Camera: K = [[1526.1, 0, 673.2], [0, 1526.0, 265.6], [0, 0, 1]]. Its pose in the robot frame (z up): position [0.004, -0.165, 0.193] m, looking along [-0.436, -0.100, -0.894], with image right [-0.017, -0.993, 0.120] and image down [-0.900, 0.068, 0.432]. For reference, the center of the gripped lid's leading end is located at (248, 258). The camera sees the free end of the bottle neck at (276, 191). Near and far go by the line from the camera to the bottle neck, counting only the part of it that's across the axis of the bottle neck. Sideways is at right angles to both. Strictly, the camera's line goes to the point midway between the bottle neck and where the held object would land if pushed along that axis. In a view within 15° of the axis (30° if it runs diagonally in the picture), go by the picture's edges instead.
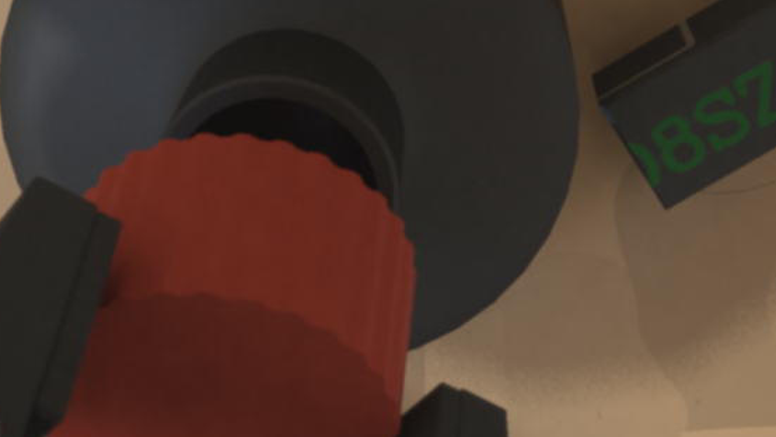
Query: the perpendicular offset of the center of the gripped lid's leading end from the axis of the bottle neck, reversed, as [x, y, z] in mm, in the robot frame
[1.7, -1.5, 0.0]
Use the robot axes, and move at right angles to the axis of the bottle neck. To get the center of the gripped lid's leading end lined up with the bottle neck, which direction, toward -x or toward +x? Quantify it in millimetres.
+x, 1.7 mm
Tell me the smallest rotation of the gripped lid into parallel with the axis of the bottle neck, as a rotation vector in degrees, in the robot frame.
[4, 20, 0]
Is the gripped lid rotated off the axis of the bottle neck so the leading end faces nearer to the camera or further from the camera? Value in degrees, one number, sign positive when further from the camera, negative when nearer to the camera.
-20
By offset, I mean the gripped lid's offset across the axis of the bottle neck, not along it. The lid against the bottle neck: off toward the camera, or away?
away
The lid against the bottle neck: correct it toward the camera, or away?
toward the camera
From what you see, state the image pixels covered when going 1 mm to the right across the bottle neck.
10.2
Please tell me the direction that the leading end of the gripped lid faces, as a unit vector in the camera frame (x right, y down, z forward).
[-0.04, -0.72, 0.70]
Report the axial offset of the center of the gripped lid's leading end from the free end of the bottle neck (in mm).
12.2 mm
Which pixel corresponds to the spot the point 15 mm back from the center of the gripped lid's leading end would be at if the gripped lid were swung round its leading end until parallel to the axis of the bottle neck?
(226, 333)
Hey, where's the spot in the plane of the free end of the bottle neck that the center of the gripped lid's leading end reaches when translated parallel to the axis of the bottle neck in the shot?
(264, 207)
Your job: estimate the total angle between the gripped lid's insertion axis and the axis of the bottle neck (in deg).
20°
